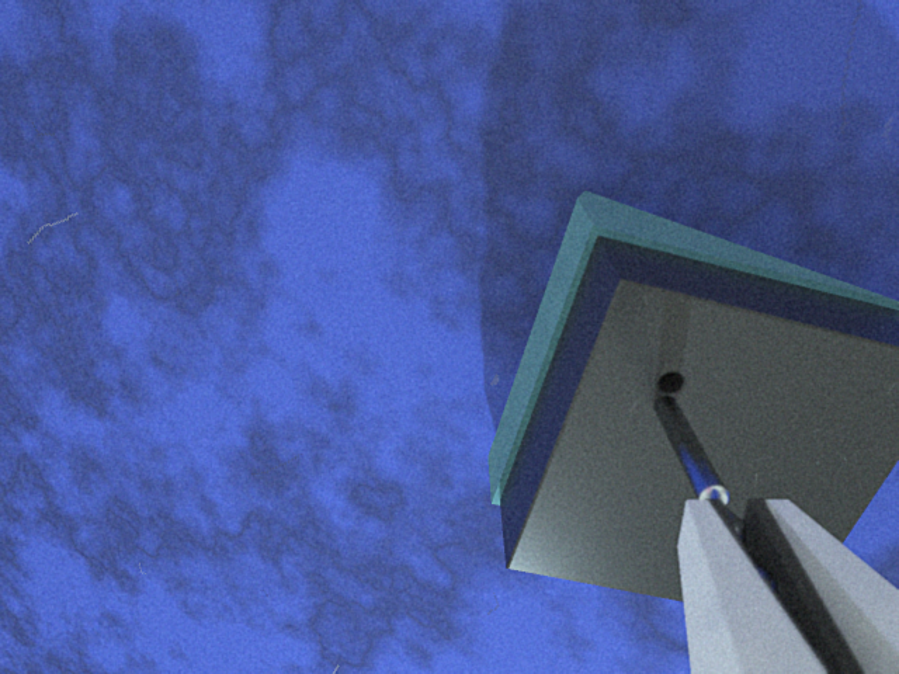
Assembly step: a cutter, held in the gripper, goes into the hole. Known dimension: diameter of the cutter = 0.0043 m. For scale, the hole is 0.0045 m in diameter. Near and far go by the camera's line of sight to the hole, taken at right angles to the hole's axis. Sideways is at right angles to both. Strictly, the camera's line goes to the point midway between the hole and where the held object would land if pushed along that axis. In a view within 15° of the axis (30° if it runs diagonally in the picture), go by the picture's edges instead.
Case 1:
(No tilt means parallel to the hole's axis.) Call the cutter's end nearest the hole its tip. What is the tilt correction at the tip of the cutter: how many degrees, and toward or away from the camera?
4° toward the camera

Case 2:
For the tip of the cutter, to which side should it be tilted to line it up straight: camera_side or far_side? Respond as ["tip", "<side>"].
["tip", "camera_side"]

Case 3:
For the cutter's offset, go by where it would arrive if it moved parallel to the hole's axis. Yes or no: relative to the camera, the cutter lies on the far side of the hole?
Yes

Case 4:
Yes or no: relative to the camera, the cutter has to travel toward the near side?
Yes

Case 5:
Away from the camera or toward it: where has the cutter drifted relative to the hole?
Away from it

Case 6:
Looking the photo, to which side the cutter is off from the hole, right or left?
Left

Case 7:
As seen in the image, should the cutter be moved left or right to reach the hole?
Right

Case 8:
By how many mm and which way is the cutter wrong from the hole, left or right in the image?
2.6 mm left
